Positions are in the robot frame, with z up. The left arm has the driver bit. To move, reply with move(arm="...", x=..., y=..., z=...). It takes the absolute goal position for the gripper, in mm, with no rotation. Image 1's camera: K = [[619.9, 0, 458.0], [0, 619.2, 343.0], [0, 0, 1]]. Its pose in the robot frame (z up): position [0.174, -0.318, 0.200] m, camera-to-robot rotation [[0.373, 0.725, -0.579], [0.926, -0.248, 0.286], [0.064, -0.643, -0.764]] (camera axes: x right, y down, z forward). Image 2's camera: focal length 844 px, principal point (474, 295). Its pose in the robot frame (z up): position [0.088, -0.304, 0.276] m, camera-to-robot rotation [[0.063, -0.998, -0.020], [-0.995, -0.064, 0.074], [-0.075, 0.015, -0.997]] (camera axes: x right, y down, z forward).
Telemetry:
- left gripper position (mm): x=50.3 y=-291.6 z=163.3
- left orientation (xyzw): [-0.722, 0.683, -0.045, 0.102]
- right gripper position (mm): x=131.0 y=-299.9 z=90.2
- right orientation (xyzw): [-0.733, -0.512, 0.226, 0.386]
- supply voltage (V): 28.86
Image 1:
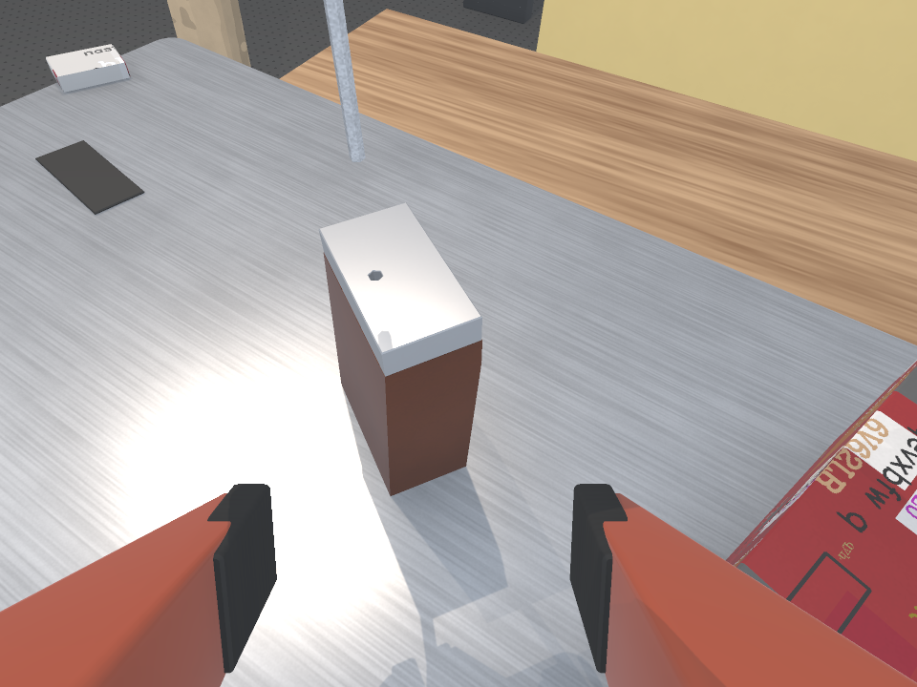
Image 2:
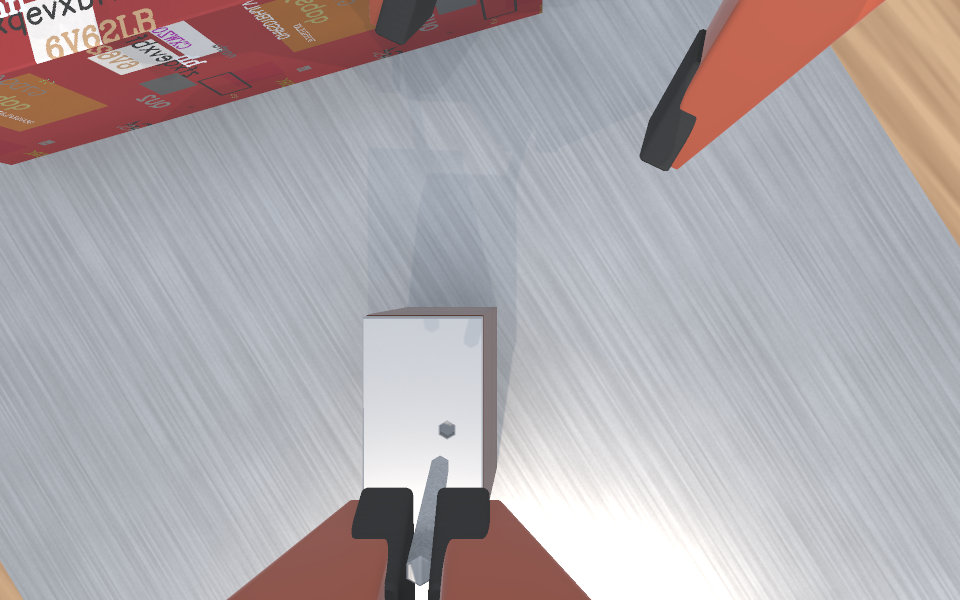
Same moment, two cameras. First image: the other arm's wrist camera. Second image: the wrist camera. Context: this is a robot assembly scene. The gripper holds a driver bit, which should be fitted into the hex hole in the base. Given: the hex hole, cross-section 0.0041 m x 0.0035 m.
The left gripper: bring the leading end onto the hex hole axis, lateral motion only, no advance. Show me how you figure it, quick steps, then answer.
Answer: Now at x=50.3 y=-291.6 z=163.3
Move by x=0.0 y=-0.1 z=0.0
x: 50.3 + 0.0 = 50.3
y: -291.6 - 0.1 = -291.7
z: 163.3 + 0.0 = 163.3
Answer: move(arm="left", x=50.3, y=-291.7, z=163.3)
